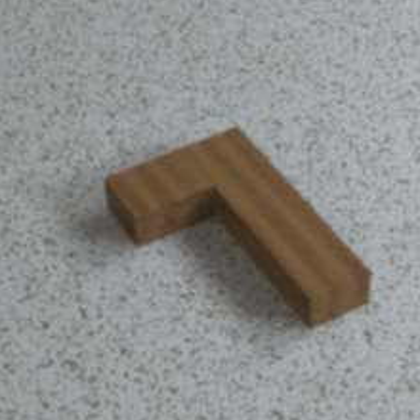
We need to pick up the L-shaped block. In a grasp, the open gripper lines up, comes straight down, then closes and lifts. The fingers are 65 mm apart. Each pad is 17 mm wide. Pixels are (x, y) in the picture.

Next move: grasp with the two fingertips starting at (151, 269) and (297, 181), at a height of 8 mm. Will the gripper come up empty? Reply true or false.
false
